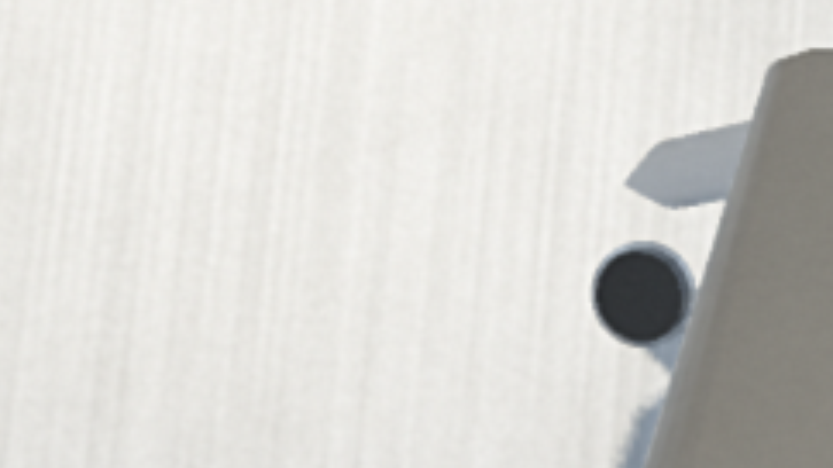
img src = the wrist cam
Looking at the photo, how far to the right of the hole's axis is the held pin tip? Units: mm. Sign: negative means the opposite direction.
-3.6

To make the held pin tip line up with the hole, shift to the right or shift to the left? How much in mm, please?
right, 3.6 mm

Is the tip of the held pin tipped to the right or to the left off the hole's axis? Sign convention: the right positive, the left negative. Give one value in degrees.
-17

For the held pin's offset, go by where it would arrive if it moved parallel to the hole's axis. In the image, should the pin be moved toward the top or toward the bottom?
Bottom

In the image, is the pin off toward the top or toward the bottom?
Top

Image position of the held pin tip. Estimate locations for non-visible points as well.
[628, 183]

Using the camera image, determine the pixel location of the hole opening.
[643, 293]

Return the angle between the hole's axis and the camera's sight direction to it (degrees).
10°

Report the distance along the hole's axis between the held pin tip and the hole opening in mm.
Unclear from nearly end-on: about 3 to 23 mm. A side view would help.

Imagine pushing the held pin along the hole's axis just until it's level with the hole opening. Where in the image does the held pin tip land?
[595, 210]

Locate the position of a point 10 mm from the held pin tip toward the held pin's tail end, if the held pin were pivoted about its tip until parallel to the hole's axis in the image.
[651, 164]
